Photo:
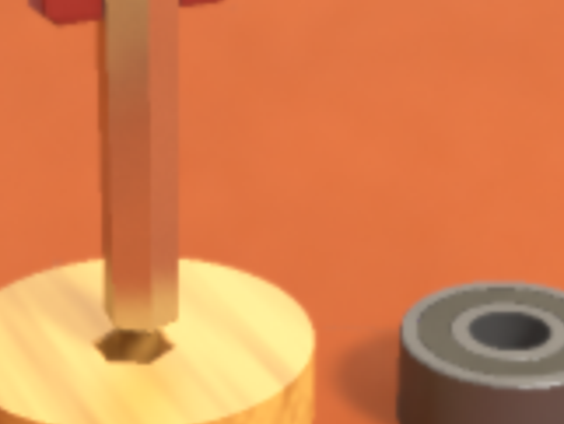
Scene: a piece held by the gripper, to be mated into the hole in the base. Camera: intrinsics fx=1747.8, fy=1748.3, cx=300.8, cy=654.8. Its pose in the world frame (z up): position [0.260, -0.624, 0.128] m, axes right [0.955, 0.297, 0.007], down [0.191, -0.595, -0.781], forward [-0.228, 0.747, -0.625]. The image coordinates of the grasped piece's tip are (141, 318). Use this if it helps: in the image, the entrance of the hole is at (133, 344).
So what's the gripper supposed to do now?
Tilt the piece's top 2° left, pivoting on its tip. Twist it 6° counterclockwise, as seen from its top. Move the piece 1.1 mm left and 1.4 mm to the far side. Then push it straight in.
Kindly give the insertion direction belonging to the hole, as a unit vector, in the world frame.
[0.00, 0.00, -1.00]
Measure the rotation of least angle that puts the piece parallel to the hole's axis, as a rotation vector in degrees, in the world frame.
[0, -2, 0]
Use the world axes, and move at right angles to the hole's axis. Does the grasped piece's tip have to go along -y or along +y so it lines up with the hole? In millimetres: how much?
0.9 mm +y
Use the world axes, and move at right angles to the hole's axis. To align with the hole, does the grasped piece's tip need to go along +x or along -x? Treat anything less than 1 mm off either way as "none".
-x
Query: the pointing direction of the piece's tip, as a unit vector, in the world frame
[-0.04, 0.00, -1.00]
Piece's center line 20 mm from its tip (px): (139, 159)
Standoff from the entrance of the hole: 4.2 mm
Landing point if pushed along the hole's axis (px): (143, 349)
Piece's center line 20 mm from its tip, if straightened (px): (132, 158)
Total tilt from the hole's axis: 2°
